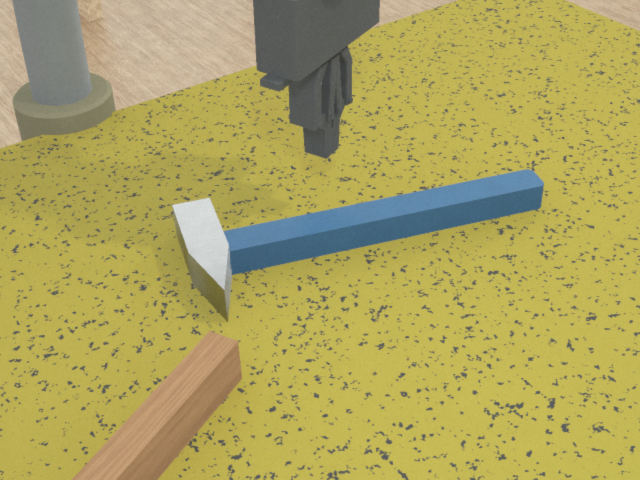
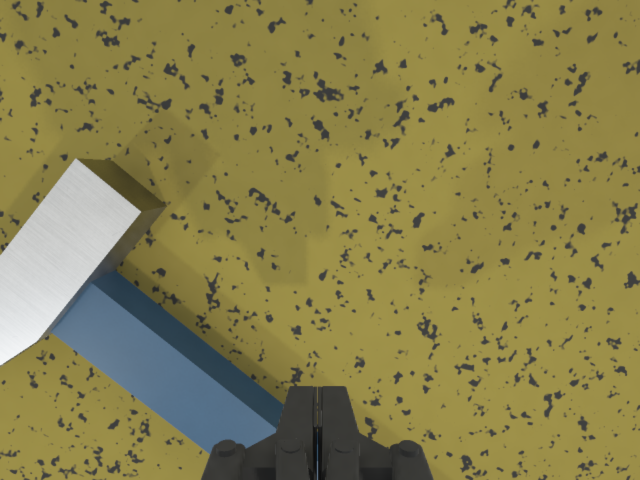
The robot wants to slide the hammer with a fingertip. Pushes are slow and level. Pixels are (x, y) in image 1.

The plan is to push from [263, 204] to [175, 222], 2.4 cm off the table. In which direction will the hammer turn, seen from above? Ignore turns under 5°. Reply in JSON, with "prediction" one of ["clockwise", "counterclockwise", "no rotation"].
{"prediction": "counterclockwise"}
